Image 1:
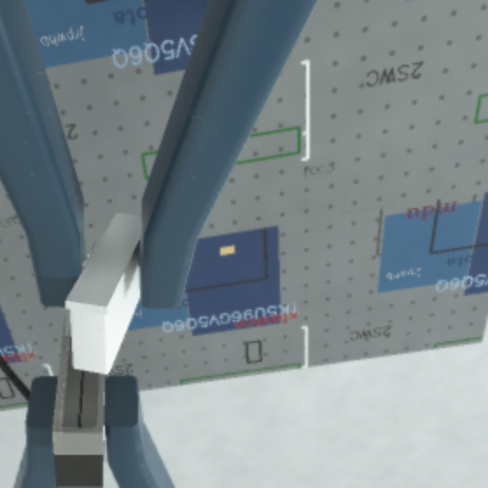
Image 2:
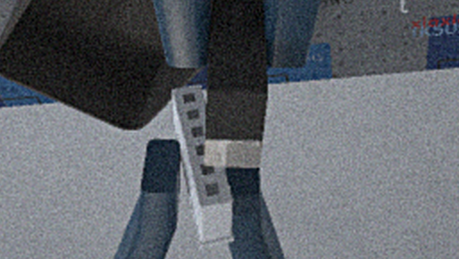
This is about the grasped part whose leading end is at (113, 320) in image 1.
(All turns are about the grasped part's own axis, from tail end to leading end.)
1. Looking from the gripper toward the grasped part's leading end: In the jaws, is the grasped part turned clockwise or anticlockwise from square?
Clockwise
